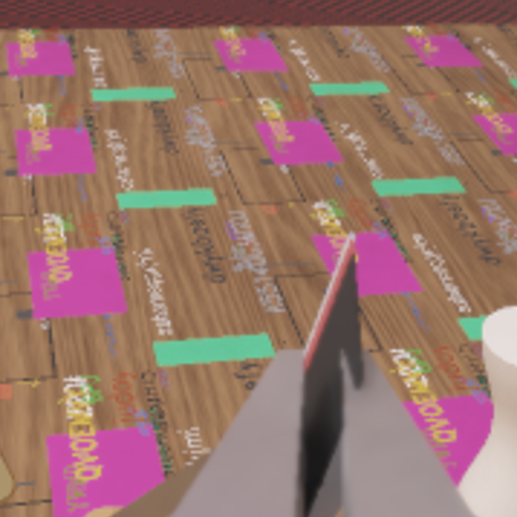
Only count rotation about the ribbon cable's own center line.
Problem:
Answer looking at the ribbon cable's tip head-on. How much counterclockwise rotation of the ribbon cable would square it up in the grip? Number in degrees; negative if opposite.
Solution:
-20
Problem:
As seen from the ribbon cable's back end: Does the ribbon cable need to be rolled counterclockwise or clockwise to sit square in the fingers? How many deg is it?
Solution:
20 degrees counterclockwise
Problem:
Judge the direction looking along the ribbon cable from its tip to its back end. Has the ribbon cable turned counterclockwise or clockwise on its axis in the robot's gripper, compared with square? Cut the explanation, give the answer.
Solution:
Counterclockwise
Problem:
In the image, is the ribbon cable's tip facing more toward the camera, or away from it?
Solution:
Away
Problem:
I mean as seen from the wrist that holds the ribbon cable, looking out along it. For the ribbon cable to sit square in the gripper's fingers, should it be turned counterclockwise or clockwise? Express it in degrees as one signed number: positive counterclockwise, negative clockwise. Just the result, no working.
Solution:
20
